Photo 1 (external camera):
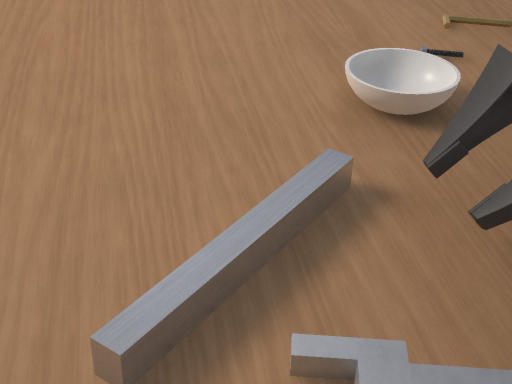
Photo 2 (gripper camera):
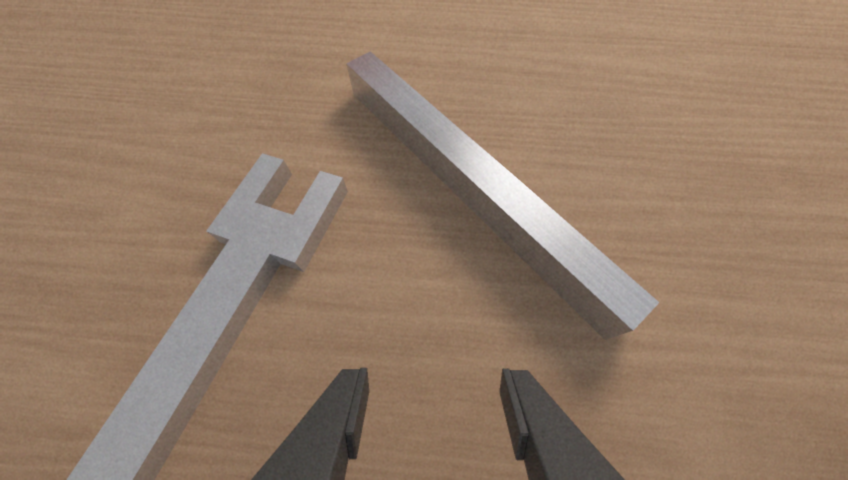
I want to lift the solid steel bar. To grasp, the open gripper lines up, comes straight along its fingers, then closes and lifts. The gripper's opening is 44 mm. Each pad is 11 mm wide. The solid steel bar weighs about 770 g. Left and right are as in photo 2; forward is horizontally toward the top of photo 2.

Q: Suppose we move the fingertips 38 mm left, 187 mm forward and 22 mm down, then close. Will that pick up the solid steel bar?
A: No
